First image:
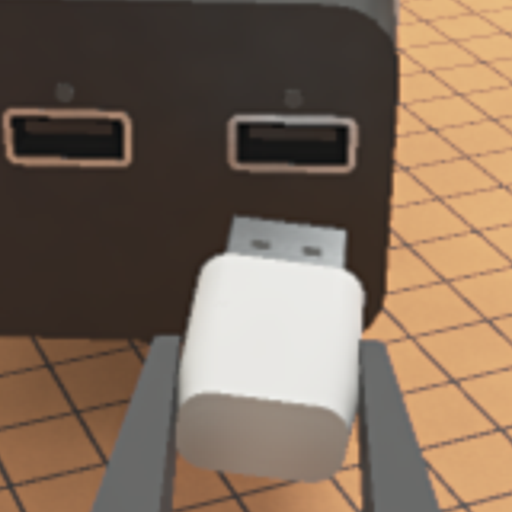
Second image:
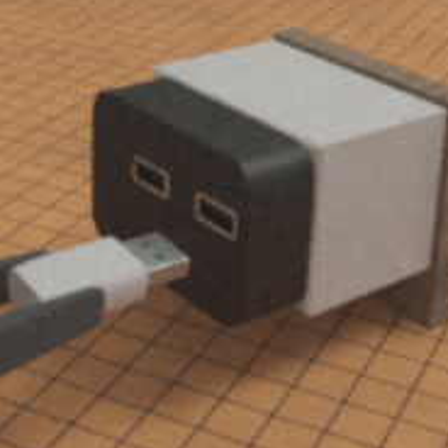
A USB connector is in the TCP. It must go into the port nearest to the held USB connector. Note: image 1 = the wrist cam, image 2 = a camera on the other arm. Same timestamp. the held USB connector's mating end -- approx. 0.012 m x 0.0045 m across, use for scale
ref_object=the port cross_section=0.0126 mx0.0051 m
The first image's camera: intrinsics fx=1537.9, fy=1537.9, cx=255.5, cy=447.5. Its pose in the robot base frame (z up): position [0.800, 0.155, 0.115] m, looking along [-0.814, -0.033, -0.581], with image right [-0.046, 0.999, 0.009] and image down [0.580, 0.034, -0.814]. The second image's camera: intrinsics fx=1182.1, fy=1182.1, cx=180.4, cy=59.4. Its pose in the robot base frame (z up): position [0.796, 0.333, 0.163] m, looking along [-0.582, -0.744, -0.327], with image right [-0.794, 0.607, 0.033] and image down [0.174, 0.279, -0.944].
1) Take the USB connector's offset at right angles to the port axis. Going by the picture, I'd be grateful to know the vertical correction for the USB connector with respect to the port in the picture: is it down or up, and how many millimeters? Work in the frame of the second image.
Up, 4.8 mm
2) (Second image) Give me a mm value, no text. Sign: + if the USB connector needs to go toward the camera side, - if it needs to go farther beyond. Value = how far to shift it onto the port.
3.3
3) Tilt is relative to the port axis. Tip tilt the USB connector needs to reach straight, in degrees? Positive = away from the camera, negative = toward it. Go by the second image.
+1.5°
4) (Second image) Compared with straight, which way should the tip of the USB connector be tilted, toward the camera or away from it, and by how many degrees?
Away from the camera, 1.5°
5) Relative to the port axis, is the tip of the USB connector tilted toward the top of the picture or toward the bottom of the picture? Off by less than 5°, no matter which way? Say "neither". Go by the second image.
neither
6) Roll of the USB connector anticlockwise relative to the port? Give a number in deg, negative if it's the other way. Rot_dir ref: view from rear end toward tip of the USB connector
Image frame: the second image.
-5.5
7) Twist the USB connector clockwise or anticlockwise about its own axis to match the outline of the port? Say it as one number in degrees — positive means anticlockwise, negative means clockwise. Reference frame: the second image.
5.5
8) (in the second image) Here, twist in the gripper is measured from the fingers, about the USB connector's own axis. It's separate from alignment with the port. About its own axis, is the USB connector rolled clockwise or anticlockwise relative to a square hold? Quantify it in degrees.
5.5° clockwise
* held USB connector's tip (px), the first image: (287, 241)
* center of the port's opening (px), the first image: (292, 144)
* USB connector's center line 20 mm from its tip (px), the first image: (274, 340)
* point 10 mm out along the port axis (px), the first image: (289, 184)
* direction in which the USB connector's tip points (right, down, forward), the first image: [0.08, -0.58, 0.81]
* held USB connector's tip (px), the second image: (172, 253)
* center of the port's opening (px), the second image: (215, 215)
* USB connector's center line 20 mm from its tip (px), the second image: (94, 277)
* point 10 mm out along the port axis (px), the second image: (180, 227)
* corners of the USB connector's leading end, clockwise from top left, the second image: (158, 231), (189, 258), (187, 275), (156, 248)
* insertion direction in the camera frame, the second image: [0.79, -0.17, 0.58]
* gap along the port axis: 11.7 mm
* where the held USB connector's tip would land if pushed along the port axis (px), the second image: (214, 239)
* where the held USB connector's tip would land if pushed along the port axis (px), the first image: (290, 192)
